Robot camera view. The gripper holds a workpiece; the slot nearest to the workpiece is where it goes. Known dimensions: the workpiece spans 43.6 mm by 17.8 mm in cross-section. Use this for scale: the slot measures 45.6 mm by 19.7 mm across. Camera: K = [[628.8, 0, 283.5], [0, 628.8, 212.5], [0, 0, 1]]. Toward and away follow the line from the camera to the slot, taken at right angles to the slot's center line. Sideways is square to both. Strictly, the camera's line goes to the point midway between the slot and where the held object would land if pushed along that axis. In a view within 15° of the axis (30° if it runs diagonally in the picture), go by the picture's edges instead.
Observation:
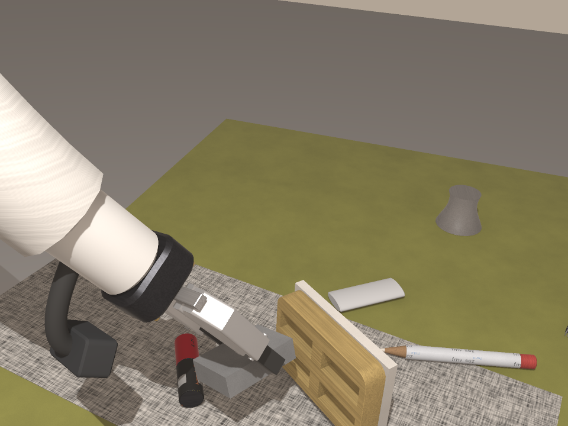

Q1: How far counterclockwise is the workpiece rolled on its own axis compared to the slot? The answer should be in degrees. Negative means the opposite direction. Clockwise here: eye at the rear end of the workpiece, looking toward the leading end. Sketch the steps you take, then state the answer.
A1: Across its leading end, its midline runs from (274, 330) to (278, 350)
Matched to the slot, that would run from (276, 332) to (276, 348)
So it's rolled about 18° counterclockwise
So: 18

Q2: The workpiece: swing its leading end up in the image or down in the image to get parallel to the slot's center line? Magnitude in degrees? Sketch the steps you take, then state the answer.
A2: Leading end at (276, 340)
50 mm back along its center line: (227, 368)
If it were straight, that would be at (222, 363)
The difference has a component of 6.9 px down in the image
At about 1.32 px/mm, that's 6.9 / 1.32 = 5.2 mm
Its rear end leans asin(5.2 / 50) = 6° that way, so its leading end points up in the image
So: 6° down

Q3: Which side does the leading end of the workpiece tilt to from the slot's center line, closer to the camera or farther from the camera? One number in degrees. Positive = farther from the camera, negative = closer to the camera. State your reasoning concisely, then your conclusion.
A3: If it were straight, the workpiece would be seen about 65° from end-on
It's seen about 59° from end-on
Its rear end leans 65 - 59 = 6° closer to the camera, so its leading end points farther from the camera
So: 6
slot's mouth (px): (295, 334)
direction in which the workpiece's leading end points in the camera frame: [0.74, -0.31, 0.59]
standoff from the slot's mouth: 19.1 mm
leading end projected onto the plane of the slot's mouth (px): (295, 332)
